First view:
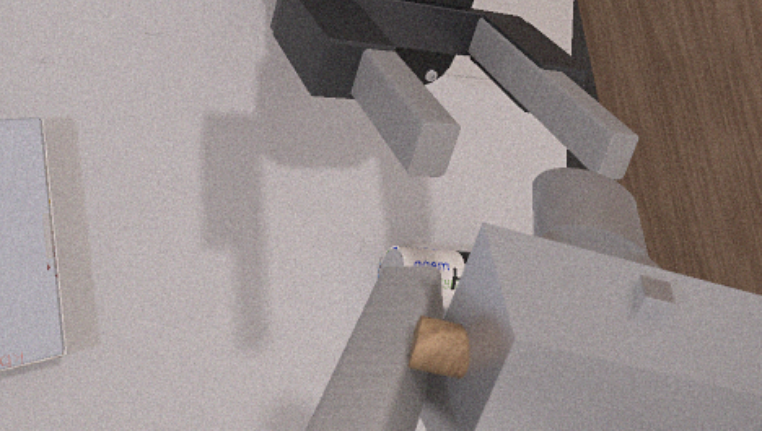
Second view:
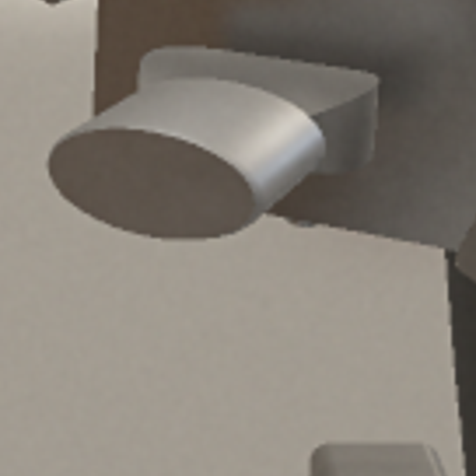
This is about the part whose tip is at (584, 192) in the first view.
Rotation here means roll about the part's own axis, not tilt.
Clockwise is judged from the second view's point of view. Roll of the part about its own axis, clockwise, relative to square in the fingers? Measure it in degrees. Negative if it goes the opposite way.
-21.8

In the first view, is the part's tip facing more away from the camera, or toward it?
away

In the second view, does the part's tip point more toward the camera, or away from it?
toward
